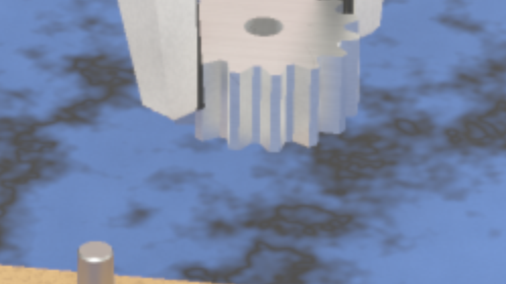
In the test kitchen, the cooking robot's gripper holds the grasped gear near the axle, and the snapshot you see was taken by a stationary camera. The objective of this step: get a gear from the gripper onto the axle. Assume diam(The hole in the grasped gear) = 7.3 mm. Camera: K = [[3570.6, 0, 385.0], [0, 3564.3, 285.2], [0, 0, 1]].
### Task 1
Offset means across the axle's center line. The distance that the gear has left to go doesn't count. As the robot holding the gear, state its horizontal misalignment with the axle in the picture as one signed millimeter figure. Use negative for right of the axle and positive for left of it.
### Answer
-30 mm
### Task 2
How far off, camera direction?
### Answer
21 mm too far from the camera.
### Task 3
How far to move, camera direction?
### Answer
21 mm toward the camera.
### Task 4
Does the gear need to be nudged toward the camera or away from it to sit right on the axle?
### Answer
Toward it
